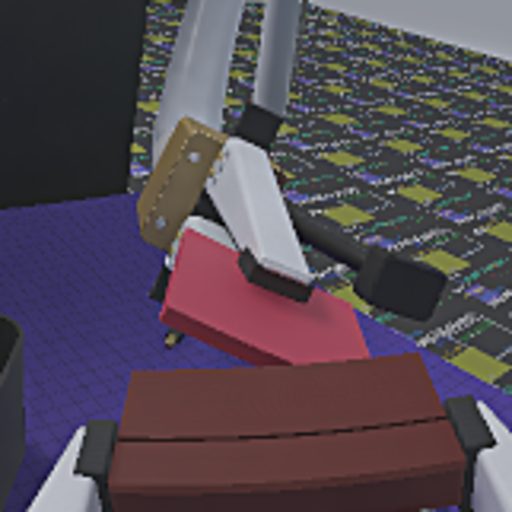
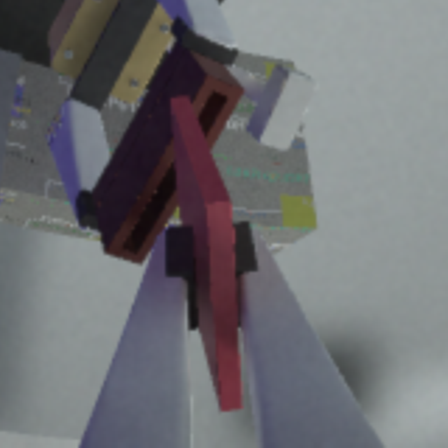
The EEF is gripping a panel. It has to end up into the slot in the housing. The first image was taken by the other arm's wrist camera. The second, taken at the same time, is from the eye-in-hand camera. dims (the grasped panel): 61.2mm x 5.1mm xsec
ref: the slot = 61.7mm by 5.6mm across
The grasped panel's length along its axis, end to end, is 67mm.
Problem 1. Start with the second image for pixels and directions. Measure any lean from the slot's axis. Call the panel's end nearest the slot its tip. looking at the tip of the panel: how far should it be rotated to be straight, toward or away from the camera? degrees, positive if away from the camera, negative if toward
-4.5°

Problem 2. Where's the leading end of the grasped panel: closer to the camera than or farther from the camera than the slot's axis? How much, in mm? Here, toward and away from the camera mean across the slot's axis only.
farther, 2.6 mm

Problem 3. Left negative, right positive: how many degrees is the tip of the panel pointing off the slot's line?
3.8°

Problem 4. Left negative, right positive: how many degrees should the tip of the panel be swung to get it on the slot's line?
-3.8°

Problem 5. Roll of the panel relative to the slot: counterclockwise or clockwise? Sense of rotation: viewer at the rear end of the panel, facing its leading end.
counterclockwise

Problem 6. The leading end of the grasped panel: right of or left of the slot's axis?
right

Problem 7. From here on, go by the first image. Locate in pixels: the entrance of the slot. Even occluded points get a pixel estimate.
[277, 386]

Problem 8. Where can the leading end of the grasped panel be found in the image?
[274, 364]

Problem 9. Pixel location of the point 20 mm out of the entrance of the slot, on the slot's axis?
[273, 344]

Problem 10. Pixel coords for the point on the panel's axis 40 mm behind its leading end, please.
[269, 303]

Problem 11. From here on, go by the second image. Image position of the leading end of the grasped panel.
[185, 189]

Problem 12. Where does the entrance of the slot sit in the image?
[173, 177]

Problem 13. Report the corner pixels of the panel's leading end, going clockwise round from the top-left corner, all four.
[170, 97], [187, 96], [200, 268], [184, 270]

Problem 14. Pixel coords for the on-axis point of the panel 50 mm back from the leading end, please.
[213, 279]

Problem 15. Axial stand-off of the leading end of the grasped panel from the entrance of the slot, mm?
5.2 mm

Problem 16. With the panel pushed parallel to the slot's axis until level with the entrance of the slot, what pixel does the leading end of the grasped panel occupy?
[182, 181]

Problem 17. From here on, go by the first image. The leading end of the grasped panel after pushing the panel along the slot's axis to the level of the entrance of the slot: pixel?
[275, 376]
